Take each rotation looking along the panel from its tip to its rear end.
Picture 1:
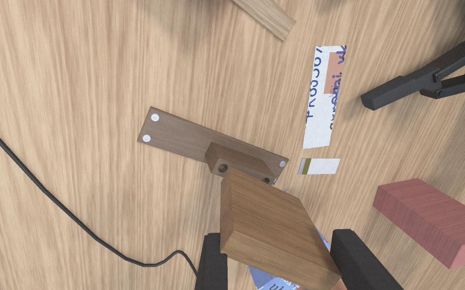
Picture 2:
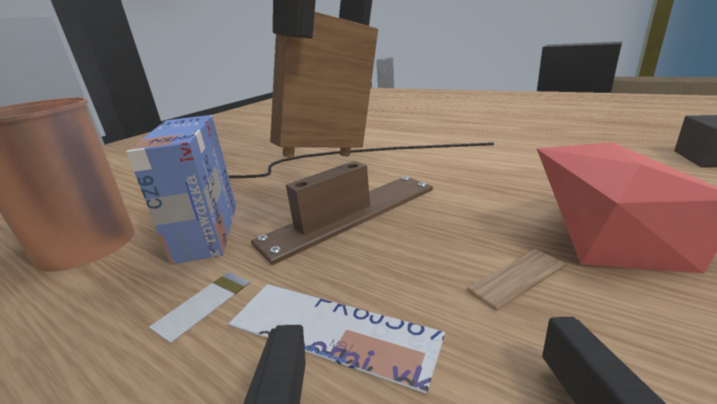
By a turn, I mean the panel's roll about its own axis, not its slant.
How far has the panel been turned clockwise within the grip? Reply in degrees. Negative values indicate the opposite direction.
-27.9

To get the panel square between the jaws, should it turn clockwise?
Yes
